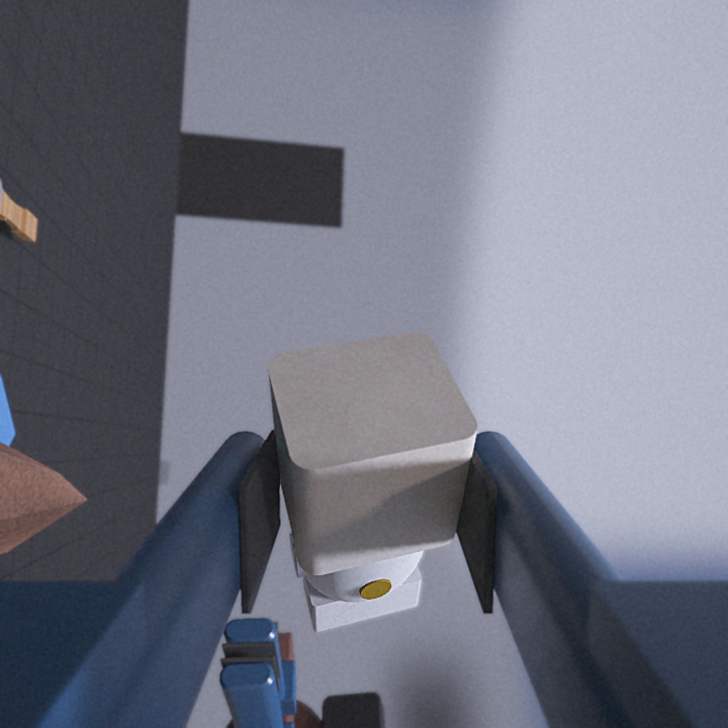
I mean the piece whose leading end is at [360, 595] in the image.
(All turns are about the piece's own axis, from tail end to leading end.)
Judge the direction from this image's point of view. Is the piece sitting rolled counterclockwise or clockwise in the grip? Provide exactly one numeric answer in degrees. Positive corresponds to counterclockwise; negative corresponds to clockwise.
16

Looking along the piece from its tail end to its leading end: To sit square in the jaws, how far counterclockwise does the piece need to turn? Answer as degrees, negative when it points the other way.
-16

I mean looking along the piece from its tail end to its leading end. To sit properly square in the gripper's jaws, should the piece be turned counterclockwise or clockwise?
clockwise

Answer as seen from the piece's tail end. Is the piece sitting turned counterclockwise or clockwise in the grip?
counterclockwise
